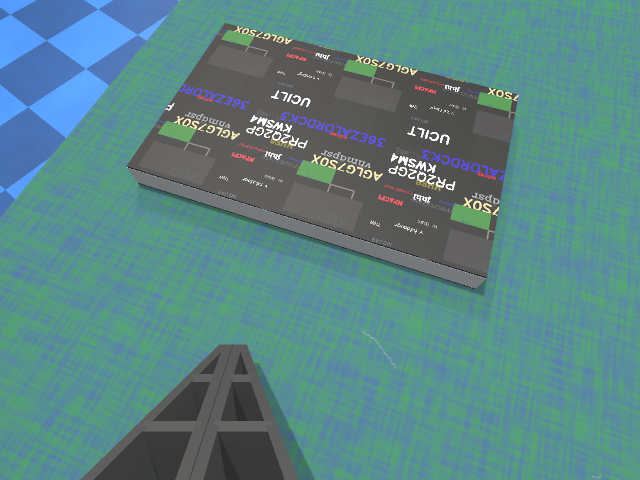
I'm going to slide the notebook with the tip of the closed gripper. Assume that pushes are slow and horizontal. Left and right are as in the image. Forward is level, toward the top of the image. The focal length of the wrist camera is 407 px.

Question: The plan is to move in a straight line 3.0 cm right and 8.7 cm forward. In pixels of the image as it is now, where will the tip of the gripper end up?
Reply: (323, 154)

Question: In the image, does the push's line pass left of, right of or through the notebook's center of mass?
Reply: Through it

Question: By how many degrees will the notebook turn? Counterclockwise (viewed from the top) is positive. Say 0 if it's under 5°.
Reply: 0
